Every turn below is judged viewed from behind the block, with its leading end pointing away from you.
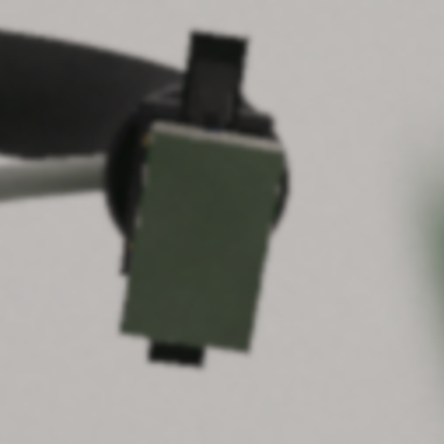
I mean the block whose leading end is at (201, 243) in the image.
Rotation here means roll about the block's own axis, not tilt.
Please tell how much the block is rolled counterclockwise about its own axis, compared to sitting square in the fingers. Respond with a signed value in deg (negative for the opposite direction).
2
